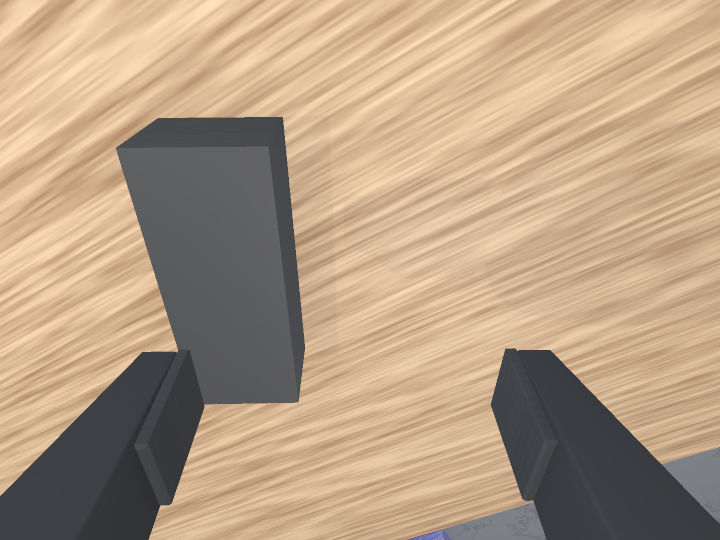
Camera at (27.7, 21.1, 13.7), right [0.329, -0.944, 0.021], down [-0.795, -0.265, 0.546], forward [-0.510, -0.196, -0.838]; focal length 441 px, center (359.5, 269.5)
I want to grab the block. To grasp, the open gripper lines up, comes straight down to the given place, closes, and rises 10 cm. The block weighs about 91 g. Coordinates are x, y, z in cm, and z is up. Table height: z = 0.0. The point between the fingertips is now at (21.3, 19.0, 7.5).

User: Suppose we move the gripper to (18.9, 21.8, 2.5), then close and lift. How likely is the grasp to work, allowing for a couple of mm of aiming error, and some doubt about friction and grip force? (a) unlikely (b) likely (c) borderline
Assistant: b
